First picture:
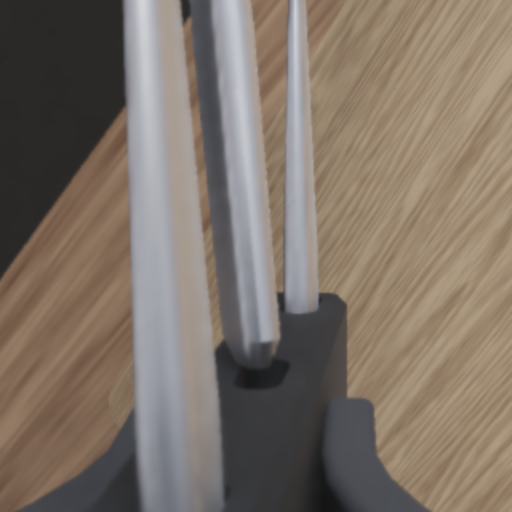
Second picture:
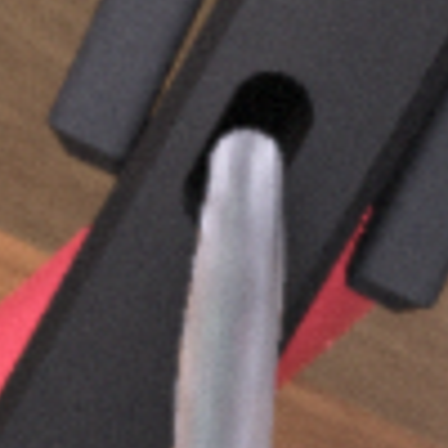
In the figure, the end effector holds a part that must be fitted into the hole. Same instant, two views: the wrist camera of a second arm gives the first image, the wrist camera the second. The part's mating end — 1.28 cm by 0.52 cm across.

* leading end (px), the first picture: (252, 363)
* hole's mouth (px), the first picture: (262, 373)
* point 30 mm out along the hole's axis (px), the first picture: (255, 141)
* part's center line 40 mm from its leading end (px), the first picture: (224, 53)
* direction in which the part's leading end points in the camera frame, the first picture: [0.06, 0.97, 0.25]
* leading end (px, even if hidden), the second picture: (251, 194)
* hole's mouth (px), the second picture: (247, 155)
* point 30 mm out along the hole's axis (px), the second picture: (217, 246)
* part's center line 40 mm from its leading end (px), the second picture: (226, 396)
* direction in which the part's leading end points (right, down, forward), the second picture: [-0.08, -0.46, 0.88]
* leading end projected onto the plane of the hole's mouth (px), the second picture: (251, 193)
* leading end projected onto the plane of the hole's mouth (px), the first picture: (253, 367)

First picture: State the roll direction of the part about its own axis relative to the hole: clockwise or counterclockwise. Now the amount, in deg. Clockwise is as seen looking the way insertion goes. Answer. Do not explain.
counterclockwise, 31 deg

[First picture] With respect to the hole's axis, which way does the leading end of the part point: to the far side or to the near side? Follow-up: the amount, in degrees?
near side, 5 deg

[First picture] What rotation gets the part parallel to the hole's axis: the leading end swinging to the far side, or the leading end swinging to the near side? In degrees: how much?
far side, 5 deg

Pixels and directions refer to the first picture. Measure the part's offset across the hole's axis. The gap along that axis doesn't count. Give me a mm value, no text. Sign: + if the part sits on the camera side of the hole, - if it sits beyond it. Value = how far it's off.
-3

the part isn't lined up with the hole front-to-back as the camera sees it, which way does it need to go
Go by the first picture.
forward, toward the camera
